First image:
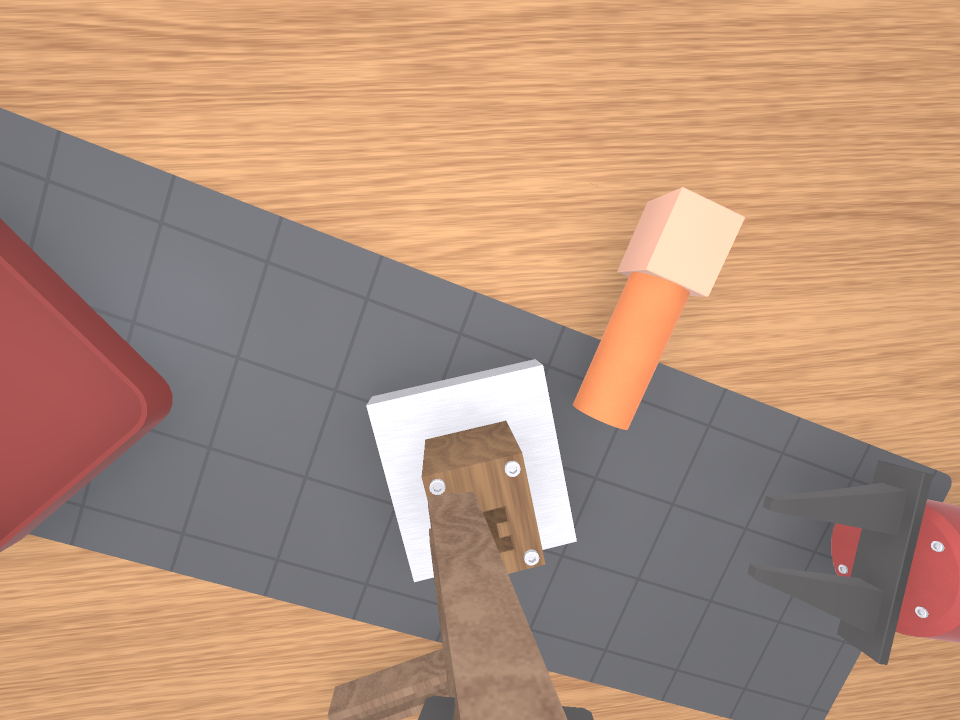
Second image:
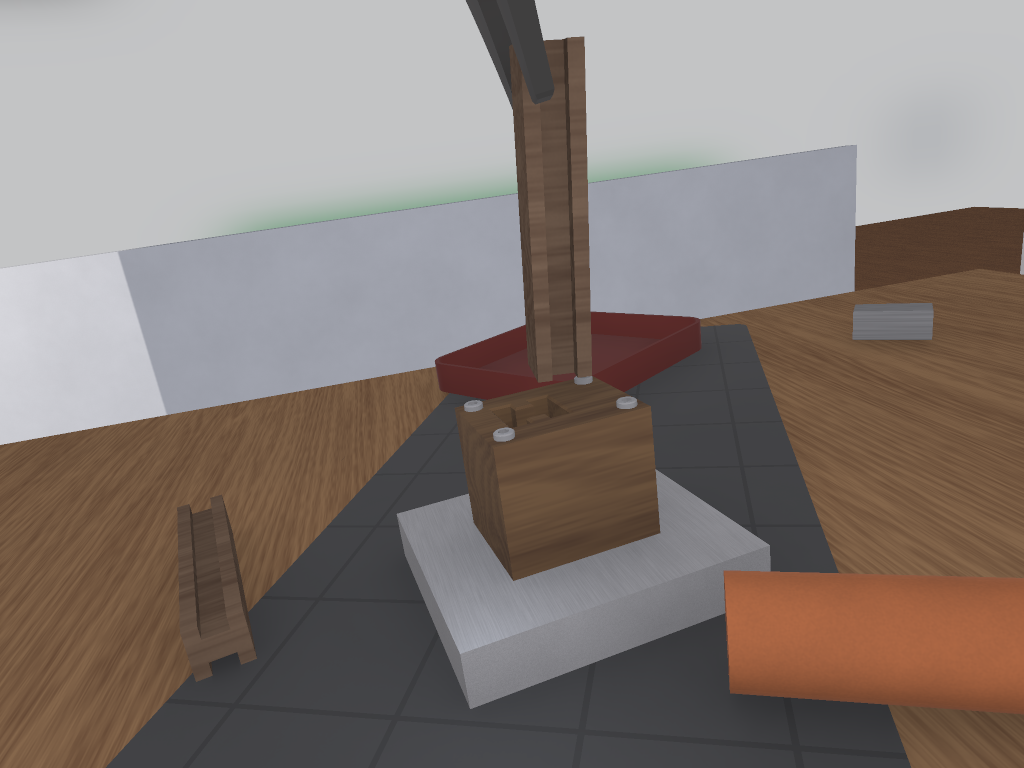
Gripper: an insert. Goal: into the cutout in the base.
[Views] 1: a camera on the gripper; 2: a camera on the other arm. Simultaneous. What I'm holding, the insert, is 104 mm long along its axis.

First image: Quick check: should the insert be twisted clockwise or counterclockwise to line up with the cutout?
counterclockwise

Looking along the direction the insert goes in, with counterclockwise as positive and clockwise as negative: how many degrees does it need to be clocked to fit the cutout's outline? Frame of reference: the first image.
11°

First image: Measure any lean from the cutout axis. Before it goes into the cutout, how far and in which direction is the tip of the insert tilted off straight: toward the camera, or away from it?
3° away from the camera

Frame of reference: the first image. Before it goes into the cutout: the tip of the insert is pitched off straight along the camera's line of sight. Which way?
Away from the lens

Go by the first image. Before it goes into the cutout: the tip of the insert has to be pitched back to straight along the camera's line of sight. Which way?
Toward the lens

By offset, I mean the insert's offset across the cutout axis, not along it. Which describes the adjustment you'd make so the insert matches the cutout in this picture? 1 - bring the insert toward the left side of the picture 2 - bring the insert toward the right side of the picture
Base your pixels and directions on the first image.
2

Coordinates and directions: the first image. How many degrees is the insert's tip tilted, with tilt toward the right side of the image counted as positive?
-5°

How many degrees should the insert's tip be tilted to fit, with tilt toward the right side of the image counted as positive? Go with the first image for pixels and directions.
5°

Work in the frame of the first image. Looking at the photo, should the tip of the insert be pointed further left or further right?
It should be pointed further right.

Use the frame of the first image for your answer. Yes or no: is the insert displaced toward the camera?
Yes

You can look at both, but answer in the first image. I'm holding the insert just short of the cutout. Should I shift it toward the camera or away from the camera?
I should shift it away from the camera.

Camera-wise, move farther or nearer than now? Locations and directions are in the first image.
Farther
